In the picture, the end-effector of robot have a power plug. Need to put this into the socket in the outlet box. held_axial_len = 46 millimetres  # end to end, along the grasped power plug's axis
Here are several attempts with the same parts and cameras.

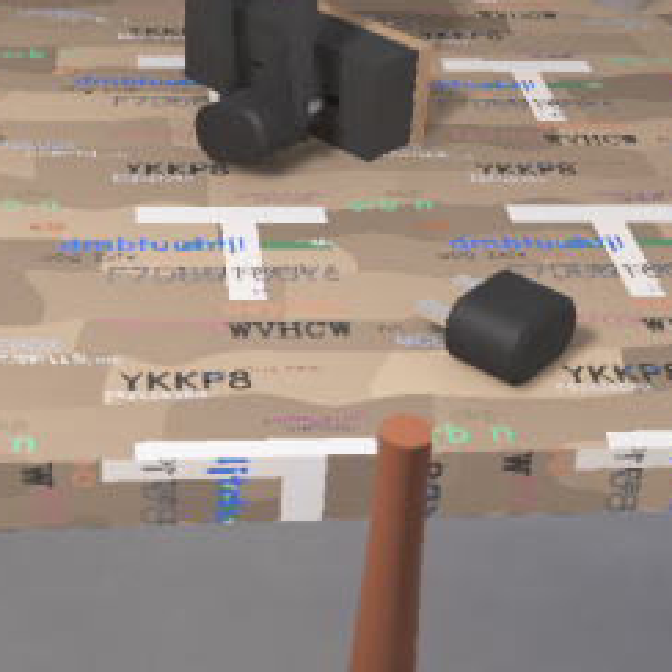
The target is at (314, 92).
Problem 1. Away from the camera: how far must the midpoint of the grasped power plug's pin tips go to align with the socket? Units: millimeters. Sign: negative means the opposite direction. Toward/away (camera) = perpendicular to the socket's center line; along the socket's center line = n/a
-1.2
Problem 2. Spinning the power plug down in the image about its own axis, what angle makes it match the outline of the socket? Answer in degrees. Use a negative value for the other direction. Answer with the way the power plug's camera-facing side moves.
19
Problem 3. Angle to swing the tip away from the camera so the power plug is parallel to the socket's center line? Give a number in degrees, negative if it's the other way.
-2
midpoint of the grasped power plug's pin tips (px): (298, 102)
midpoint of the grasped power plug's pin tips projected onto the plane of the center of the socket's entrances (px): (313, 96)
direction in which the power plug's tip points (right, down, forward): [0.63, -0.31, 0.71]

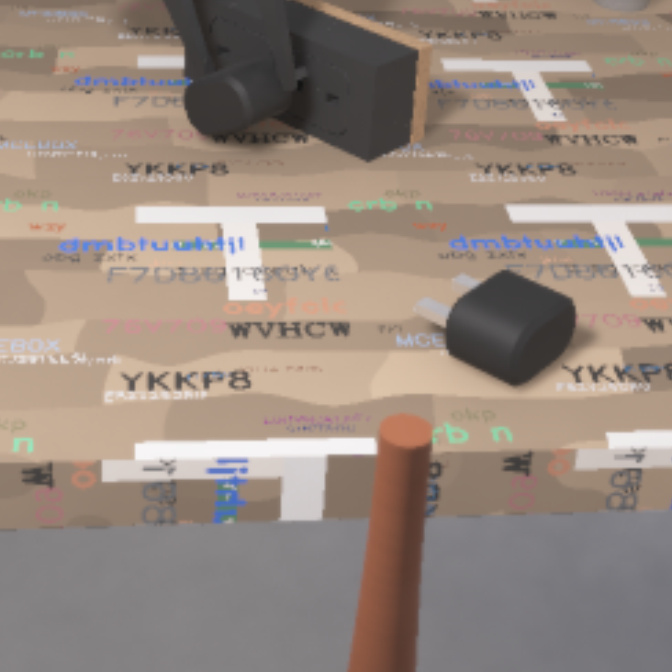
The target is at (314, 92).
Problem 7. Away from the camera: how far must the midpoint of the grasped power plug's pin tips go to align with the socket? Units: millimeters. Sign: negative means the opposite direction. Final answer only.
-12.8
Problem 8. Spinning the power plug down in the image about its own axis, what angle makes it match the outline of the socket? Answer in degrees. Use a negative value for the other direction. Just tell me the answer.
27
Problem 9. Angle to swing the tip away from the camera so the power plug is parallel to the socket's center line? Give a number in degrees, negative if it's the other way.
-1
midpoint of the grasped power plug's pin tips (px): (285, 75)
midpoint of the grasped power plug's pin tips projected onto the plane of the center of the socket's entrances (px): (286, 74)
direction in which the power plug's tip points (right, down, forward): [0.64, -0.32, 0.70]

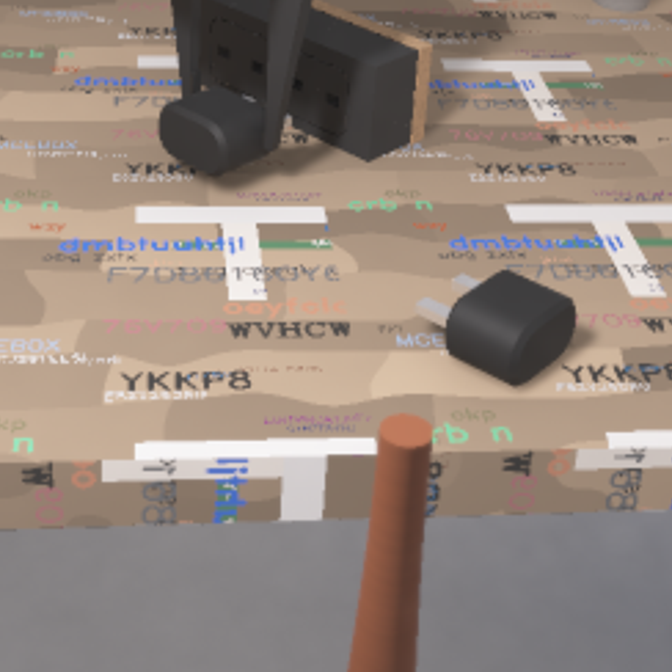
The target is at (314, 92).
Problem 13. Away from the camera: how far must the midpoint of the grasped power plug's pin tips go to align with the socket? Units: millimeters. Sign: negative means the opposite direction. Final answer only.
0.6
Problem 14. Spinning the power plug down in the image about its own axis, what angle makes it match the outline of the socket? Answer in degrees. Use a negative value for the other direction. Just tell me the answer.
0
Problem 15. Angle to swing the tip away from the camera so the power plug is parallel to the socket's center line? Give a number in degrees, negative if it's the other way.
0
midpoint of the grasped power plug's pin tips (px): (268, 110)
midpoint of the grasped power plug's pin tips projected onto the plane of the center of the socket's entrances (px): (314, 91)
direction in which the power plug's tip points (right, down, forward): [0.67, -0.28, 0.69]

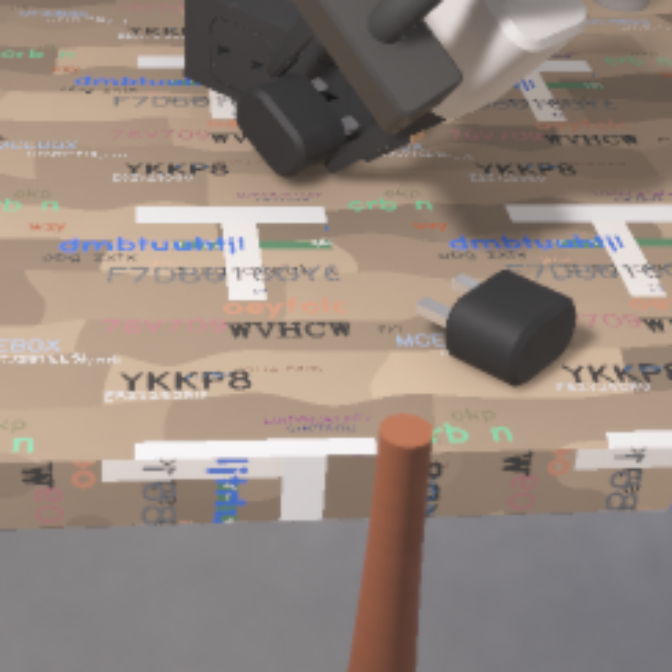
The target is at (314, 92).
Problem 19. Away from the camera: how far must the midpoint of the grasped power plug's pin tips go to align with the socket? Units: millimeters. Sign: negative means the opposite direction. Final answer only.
13.6
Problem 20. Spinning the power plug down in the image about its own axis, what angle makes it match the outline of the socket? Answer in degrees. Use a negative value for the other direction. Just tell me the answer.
-31
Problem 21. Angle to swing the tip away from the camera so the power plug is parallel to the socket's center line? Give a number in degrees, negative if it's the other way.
-2
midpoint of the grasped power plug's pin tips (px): (338, 104)
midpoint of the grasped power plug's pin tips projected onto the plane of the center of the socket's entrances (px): (341, 102)
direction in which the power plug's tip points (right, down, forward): [0.64, -0.28, 0.72]

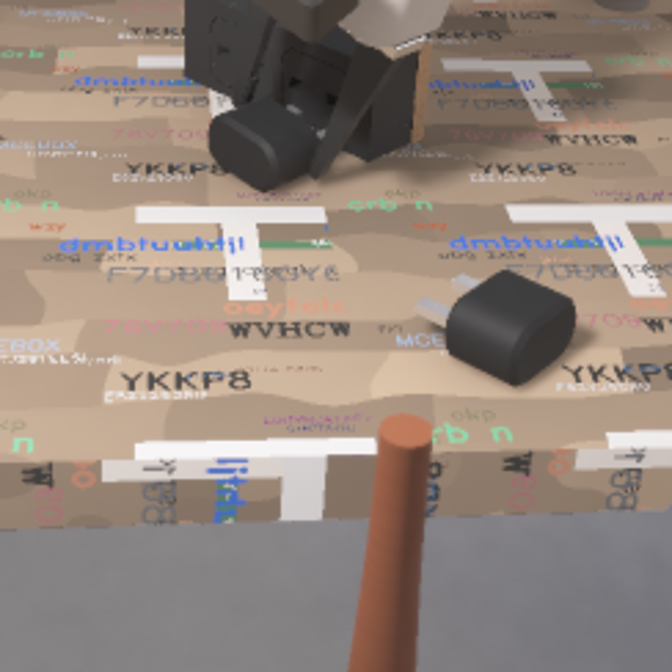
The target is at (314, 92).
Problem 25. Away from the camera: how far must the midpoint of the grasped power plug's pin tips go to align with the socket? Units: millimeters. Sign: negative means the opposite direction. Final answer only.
5.5
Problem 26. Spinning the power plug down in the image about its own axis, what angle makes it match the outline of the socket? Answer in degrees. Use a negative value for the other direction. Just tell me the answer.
-8
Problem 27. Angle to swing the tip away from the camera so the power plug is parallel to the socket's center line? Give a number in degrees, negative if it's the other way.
0
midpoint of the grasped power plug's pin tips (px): (314, 122)
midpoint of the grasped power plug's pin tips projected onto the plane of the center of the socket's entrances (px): (332, 115)
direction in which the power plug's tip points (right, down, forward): [0.67, -0.28, 0.69]

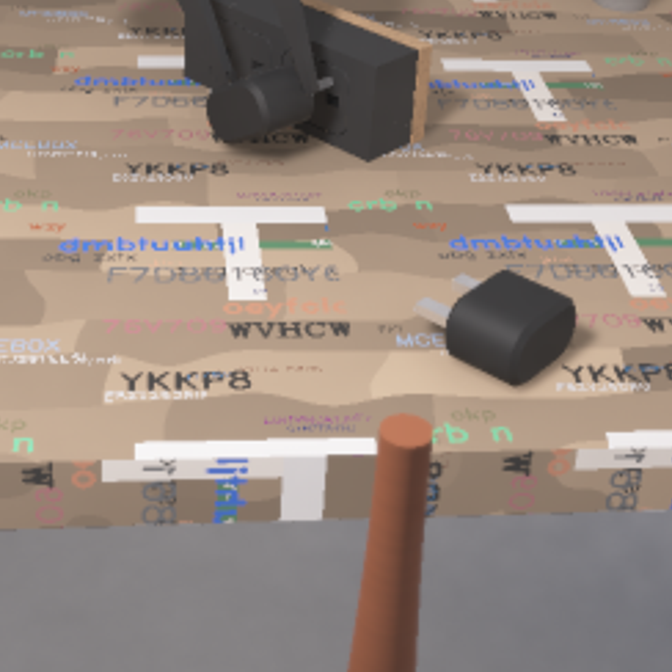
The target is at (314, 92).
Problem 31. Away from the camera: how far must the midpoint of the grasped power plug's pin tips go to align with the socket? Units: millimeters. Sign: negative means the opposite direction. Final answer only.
1.6
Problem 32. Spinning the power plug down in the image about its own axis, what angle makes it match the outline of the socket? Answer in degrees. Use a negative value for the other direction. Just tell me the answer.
31
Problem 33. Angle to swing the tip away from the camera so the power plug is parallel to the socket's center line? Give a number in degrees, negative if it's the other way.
3
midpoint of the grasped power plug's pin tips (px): (312, 86)
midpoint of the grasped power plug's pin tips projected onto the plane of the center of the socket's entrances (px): (314, 85)
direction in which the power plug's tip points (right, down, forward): [0.71, -0.27, 0.65]

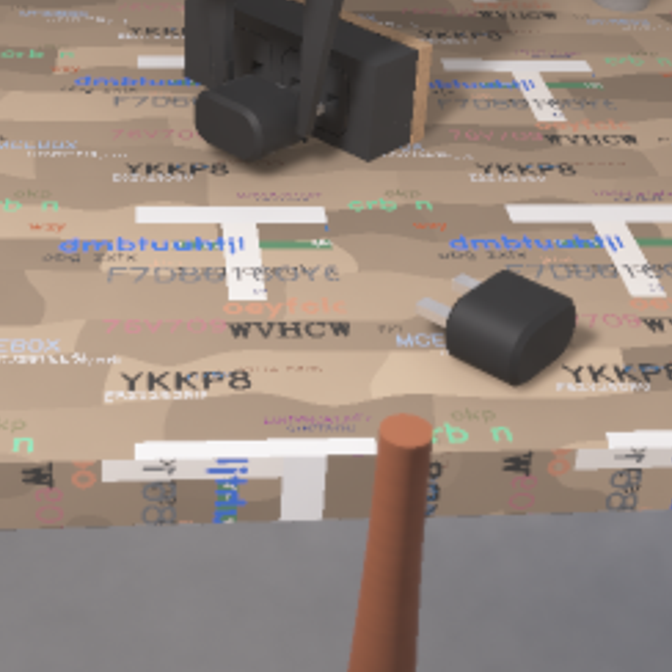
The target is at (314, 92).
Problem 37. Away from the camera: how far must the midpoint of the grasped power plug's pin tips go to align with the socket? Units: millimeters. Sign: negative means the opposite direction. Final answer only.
0.0
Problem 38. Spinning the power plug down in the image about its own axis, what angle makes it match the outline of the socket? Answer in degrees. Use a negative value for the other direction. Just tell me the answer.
0
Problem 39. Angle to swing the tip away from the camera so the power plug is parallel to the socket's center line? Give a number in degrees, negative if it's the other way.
0
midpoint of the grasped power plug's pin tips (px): (300, 97)
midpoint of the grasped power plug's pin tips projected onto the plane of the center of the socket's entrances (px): (314, 92)
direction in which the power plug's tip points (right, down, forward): [0.67, -0.28, 0.69]

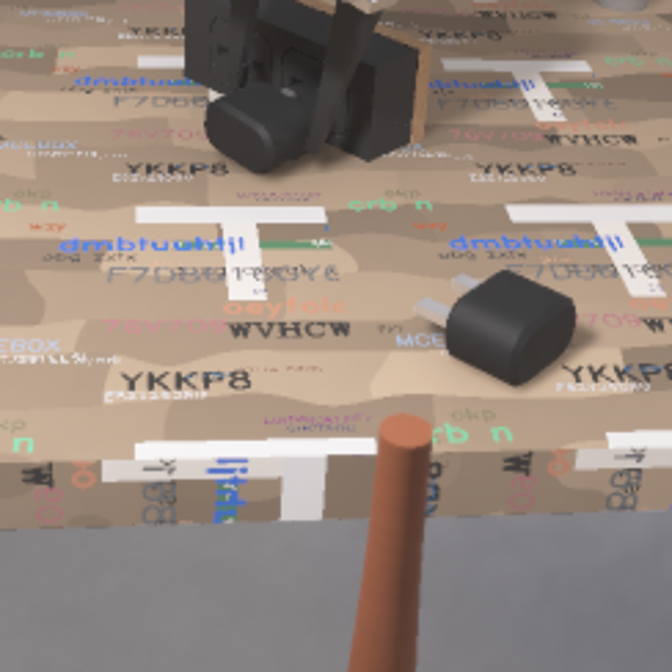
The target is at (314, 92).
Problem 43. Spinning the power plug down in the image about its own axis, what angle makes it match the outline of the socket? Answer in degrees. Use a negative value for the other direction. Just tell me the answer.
-7
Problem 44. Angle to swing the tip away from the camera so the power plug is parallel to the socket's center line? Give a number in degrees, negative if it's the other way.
1
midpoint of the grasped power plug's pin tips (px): (309, 104)
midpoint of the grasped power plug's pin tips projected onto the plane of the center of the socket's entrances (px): (316, 102)
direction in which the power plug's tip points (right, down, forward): [0.66, -0.32, 0.68]
